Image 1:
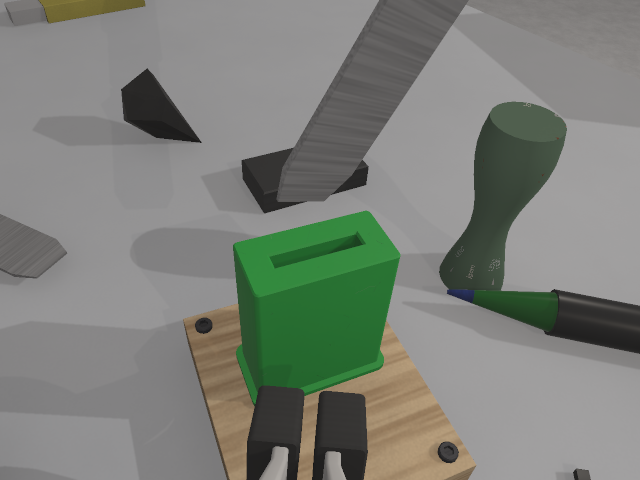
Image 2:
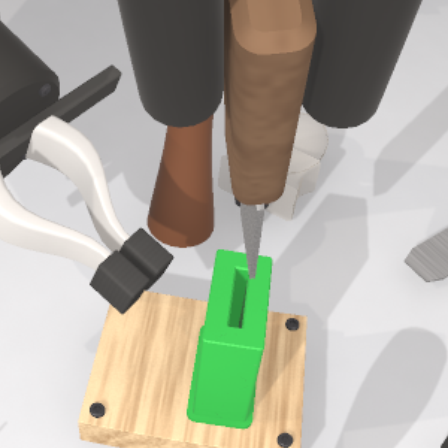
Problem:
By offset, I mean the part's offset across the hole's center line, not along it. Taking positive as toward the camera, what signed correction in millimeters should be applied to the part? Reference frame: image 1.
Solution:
-1.8 mm
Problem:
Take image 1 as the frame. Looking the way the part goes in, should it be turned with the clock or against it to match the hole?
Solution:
With it
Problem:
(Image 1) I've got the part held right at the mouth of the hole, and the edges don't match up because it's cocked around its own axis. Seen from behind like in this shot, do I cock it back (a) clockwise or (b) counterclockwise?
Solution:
a
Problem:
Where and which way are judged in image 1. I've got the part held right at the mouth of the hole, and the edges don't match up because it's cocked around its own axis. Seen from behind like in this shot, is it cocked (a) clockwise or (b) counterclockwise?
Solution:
b
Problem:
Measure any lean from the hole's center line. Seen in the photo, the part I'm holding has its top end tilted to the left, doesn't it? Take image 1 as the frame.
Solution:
No
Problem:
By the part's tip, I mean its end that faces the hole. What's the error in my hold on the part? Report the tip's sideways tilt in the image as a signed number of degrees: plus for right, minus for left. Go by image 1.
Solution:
-26°
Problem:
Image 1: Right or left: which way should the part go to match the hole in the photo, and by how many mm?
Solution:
Right, 4.1 mm
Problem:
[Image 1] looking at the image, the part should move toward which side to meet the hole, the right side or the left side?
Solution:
the right side
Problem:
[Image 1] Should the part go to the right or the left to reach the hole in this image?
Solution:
The right
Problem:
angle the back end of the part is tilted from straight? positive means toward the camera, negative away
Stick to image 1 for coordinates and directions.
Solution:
-10°
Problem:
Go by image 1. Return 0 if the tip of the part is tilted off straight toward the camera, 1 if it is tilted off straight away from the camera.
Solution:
0
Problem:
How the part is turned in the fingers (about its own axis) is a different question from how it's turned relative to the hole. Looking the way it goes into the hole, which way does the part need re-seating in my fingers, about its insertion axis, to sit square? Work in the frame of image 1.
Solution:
Clockwise
